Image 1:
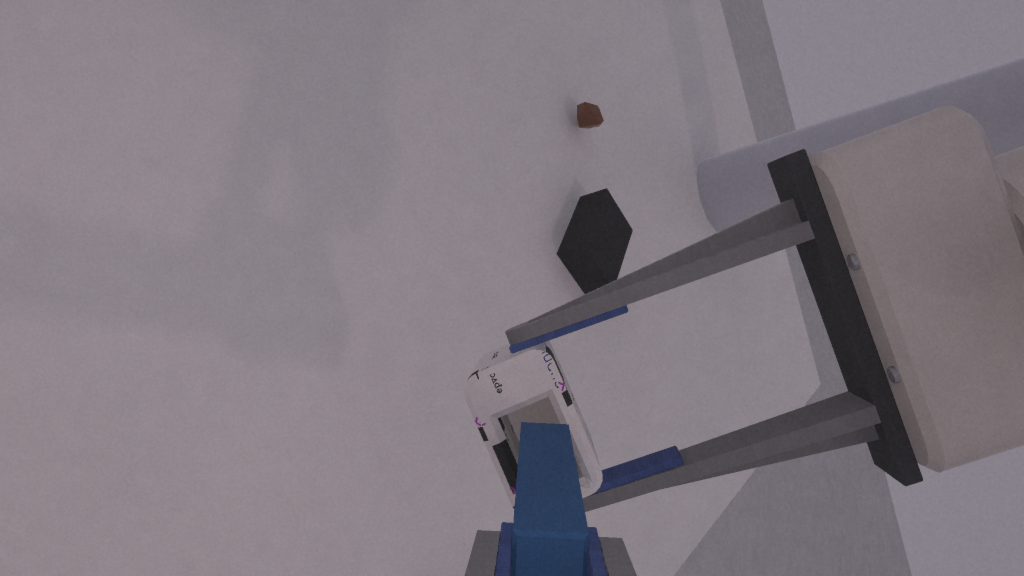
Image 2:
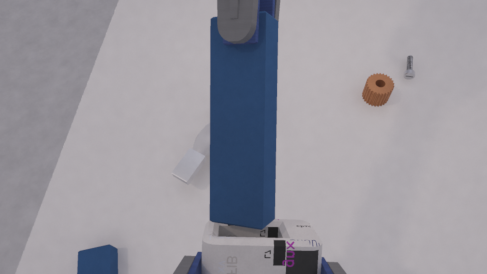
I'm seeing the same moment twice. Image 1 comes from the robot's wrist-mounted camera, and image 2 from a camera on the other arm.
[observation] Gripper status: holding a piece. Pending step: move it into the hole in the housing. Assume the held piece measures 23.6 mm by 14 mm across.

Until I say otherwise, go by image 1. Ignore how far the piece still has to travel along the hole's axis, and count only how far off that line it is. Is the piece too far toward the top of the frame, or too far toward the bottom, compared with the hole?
Too far toward the bottom

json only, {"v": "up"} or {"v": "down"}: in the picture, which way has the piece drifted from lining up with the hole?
{"v": "down"}

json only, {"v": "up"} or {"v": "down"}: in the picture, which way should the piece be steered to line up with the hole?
{"v": "up"}

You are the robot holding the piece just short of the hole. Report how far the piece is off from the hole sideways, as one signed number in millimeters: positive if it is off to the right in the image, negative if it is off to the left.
+0.7 mm

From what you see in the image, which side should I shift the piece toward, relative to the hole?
The left

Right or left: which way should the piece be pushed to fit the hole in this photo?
It should be pushed to the left.

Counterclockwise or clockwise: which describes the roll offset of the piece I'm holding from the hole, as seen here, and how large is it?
Clockwise, 26°.

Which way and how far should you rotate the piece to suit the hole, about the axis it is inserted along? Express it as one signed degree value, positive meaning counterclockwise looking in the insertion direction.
+26°
